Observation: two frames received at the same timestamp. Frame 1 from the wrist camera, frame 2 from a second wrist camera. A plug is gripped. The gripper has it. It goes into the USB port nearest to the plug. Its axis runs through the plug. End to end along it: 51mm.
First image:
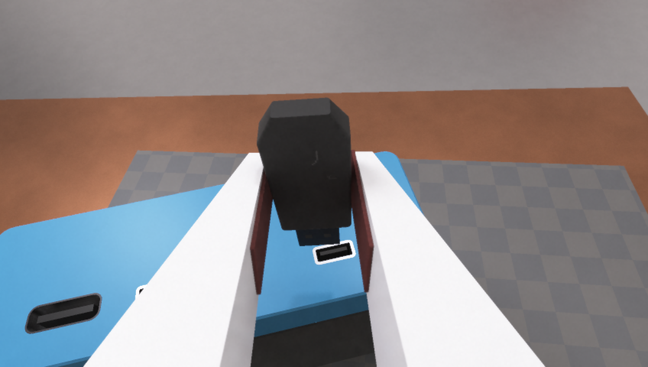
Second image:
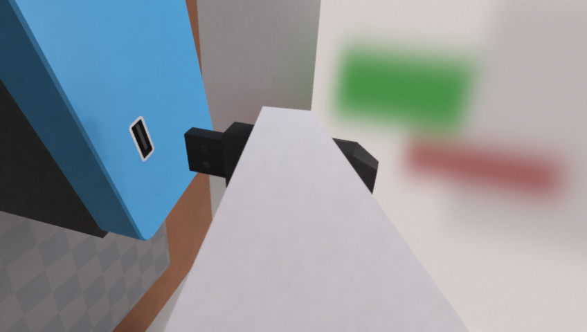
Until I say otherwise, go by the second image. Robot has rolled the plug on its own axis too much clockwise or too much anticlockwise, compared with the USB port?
clockwise

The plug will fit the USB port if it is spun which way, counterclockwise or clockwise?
counterclockwise

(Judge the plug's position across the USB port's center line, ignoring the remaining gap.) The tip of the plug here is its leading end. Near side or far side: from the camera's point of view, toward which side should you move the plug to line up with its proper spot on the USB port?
Far side

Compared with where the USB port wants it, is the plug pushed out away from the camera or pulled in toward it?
Pulled in
